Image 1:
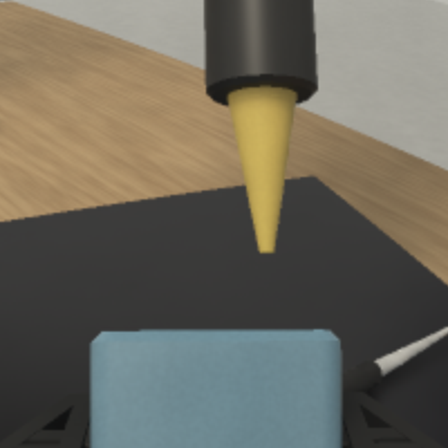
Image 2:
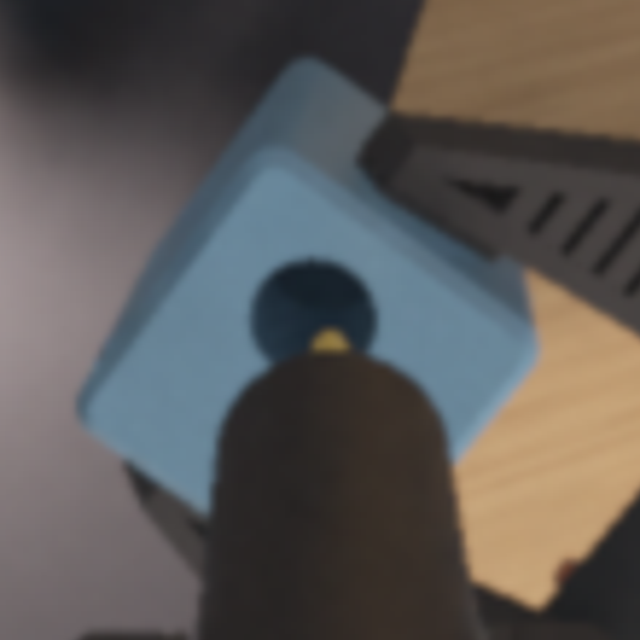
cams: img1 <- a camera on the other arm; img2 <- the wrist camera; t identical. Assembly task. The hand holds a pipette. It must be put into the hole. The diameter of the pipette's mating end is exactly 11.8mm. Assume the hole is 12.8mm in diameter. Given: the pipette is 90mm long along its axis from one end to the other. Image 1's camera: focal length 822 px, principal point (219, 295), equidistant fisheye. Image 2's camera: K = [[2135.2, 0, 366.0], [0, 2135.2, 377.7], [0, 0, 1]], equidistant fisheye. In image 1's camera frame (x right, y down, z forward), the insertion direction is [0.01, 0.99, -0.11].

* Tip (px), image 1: (266, 252)
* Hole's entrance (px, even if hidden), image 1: (251, 338)
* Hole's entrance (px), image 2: (313, 320)
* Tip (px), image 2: (329, 344)
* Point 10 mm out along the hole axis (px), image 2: (307, 348)
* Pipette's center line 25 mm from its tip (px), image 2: (332, 448)
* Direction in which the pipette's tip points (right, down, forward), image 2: [-0.02, -0.35, 0.94]
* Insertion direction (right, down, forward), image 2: [0.03, -0.30, 0.95]
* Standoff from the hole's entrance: 14.0 mm
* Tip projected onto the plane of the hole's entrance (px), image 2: (336, 304)
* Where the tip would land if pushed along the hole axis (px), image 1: (267, 337)

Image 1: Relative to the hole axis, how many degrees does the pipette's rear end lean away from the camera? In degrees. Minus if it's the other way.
-5

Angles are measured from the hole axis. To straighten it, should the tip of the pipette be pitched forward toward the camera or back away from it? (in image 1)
The tip should be pitched forward toward the camera.

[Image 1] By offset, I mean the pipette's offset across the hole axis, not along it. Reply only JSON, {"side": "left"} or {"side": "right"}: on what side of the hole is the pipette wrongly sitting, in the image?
{"side": "right"}

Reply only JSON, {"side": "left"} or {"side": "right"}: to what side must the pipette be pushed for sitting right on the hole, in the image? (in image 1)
{"side": "left"}

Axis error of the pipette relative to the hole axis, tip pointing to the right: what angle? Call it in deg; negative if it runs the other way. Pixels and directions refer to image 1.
1

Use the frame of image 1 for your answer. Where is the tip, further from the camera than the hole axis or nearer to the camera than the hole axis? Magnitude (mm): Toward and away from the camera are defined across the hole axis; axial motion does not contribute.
0.7 mm nearer

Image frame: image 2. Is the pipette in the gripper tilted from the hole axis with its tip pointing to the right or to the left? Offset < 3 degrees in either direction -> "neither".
Left

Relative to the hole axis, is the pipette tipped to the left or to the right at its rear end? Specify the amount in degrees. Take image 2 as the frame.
4 degrees right

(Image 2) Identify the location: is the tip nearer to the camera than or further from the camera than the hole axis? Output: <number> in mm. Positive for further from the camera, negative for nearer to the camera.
-2.0

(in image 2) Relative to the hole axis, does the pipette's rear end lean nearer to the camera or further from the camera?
Further

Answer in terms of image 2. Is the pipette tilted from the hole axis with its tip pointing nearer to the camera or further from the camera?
Nearer
